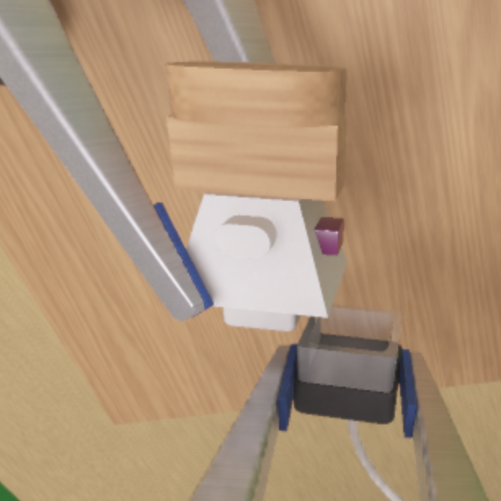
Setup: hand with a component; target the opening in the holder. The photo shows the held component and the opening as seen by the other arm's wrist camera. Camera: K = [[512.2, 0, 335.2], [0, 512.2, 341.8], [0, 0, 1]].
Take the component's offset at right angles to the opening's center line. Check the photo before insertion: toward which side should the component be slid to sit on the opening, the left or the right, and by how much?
The right, 26 mm
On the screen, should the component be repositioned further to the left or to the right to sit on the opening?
It should be repositioned further to the right.
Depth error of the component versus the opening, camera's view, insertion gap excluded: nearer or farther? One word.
farther
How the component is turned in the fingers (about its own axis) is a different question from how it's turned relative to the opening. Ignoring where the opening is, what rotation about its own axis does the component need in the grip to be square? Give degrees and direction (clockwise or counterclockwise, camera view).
30° clockwise
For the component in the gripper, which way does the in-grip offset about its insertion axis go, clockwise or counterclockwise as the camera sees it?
counterclockwise
